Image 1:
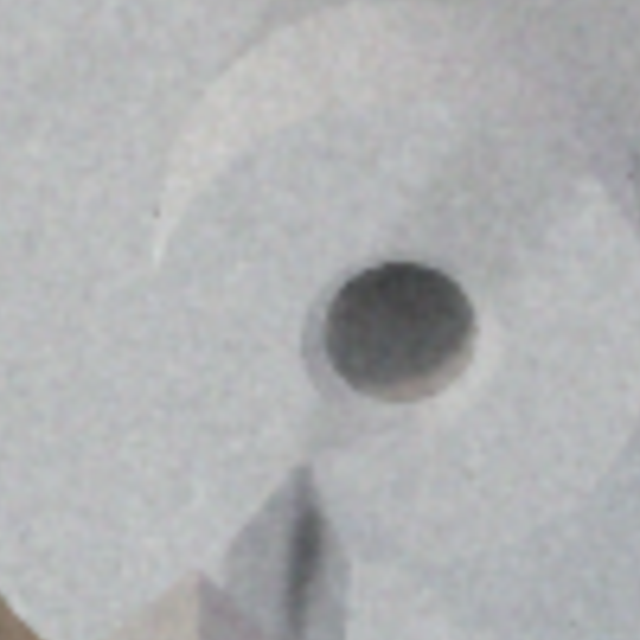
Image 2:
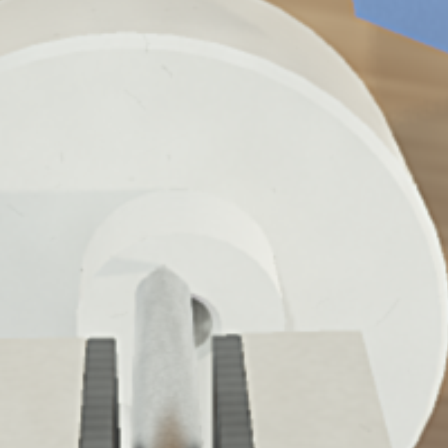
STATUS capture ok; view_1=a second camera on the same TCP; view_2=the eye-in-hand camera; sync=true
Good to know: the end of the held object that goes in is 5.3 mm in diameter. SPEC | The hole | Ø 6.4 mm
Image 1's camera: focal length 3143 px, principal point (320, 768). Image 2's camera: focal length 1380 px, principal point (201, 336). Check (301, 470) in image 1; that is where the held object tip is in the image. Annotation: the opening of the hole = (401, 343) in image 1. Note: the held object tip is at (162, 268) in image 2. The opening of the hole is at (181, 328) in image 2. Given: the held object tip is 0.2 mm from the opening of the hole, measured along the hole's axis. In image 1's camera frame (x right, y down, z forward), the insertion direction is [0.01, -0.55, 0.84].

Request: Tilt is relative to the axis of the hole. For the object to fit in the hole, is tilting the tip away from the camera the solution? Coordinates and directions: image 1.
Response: Yes
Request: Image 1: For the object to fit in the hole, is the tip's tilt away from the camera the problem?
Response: No
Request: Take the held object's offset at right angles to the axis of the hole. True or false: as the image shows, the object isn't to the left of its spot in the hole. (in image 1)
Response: False
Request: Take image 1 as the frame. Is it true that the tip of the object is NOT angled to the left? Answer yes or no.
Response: yes
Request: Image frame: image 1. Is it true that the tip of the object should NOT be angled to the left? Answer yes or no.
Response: no
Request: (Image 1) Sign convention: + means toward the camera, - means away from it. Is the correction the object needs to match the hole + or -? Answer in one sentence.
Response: The correction is +.
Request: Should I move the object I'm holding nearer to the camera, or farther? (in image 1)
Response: I should move it nearer.
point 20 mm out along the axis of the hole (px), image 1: (409, 586)
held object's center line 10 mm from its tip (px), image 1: (282, 602)
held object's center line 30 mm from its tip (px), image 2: (165, 402)
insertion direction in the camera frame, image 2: [-0.04, -0.47, 0.88]
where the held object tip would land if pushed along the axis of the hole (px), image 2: (162, 267)
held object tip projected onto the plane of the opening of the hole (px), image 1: (302, 468)
